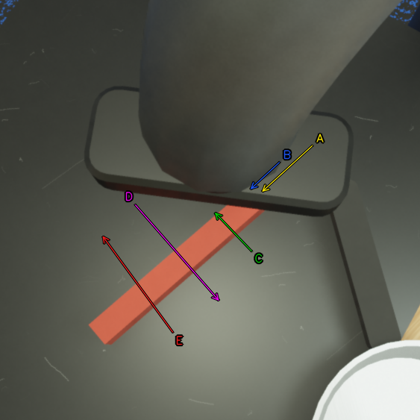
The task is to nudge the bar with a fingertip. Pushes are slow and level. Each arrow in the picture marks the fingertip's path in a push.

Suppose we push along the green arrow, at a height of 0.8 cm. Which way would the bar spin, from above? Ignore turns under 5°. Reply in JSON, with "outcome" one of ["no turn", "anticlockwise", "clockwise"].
{"outcome": "anticlockwise"}
